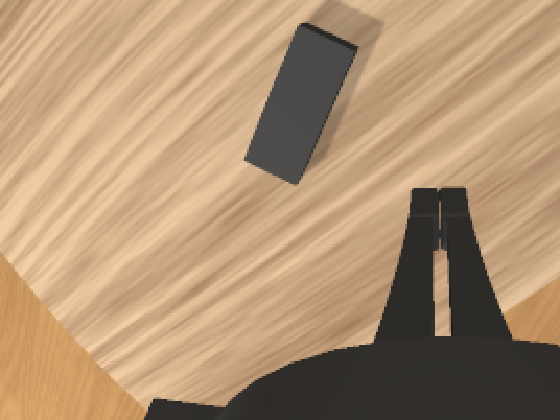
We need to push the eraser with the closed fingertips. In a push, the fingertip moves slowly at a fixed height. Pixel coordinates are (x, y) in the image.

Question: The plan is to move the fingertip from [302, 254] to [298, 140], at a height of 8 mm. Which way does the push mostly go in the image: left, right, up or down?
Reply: up

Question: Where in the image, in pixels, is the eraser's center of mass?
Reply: [300, 104]

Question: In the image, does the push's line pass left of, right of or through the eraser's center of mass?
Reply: Through it

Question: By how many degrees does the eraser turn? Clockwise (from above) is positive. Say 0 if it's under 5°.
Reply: 0
